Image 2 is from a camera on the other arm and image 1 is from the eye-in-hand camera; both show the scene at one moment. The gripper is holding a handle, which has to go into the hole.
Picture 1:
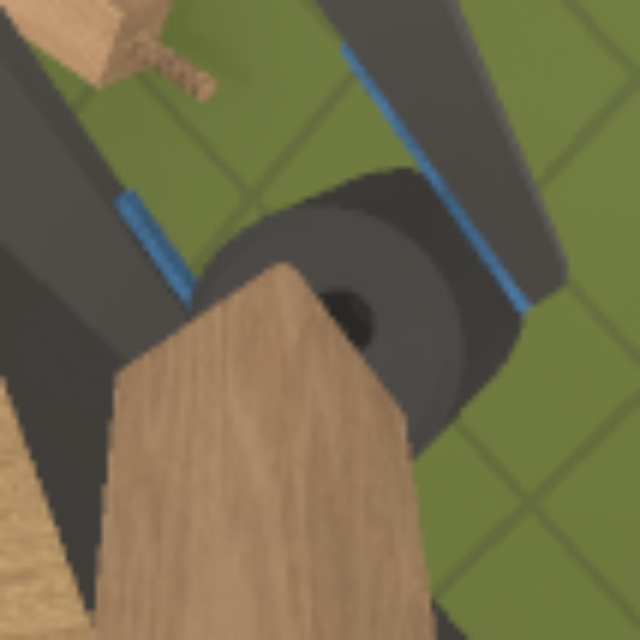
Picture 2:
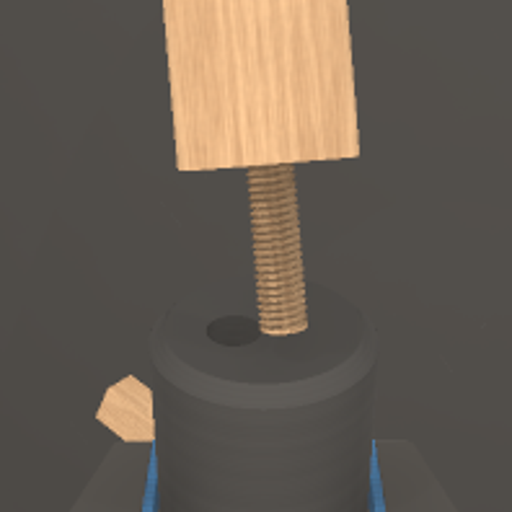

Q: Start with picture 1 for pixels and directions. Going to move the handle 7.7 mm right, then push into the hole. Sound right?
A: Not yet. Swing the handle's back end 14° left and 12° up in the image, pivoting on its tip. Then make that move, and push it straight in.
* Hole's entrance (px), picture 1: (340, 323)
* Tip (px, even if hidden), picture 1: (259, 322)
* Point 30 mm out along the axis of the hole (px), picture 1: (272, 369)
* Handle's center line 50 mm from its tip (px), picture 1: (264, 525)
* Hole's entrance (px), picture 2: (234, 330)
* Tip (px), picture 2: (284, 328)
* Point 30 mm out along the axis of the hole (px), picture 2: (231, 111)
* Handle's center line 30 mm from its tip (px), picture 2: (263, 82)
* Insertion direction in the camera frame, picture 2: [0.00, 0.89, 0.46]
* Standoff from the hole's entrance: 3.4 mm
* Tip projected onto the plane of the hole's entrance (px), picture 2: (283, 351)
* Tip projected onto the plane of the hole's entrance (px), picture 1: (266, 317)

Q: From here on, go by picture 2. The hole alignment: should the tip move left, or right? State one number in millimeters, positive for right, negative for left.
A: -6.2

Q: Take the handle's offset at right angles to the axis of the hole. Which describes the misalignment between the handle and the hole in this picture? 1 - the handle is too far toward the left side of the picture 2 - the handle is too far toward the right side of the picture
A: 2
